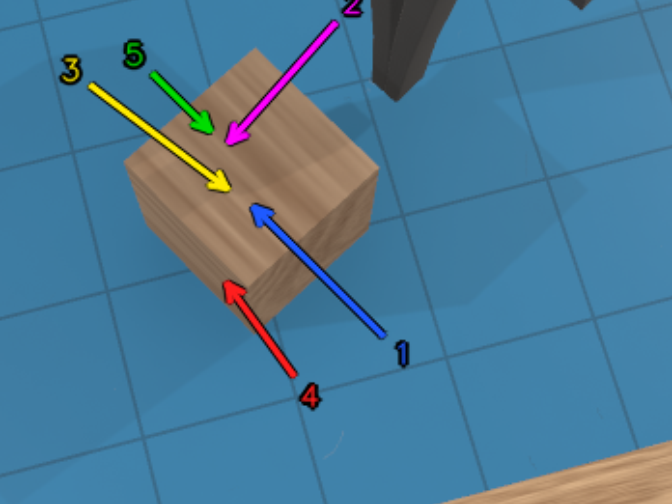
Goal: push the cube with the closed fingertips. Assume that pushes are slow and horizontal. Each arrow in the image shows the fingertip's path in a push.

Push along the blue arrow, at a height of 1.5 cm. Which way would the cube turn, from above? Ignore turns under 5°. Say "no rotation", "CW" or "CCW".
no rotation
